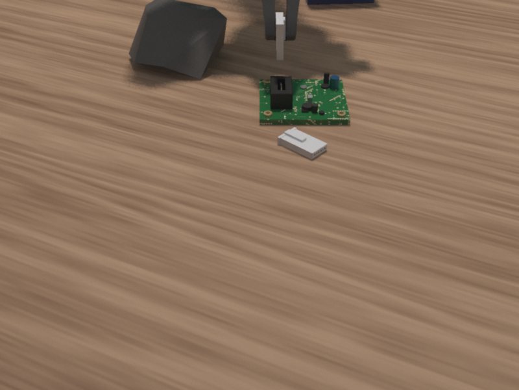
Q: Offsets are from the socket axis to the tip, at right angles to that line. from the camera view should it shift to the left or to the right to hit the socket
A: to the right

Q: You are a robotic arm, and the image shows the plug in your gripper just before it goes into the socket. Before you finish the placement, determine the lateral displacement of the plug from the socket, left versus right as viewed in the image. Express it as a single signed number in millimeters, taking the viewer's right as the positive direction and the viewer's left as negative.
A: -1.5 mm

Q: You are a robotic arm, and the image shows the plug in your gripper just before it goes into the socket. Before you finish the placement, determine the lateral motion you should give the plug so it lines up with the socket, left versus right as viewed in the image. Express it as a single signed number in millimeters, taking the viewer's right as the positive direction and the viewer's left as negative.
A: +1.5 mm

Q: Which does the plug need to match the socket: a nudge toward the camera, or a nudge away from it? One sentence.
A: It needs a nudge toward the camera.

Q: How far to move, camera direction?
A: 22.7 mm toward the camera.

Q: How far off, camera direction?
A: 22.7 mm too far from the camera.

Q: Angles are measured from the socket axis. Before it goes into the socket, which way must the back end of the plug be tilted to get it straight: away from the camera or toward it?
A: The back end must be tilted 6° away from the camera.

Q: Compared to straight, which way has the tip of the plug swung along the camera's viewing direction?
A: Away from the camera
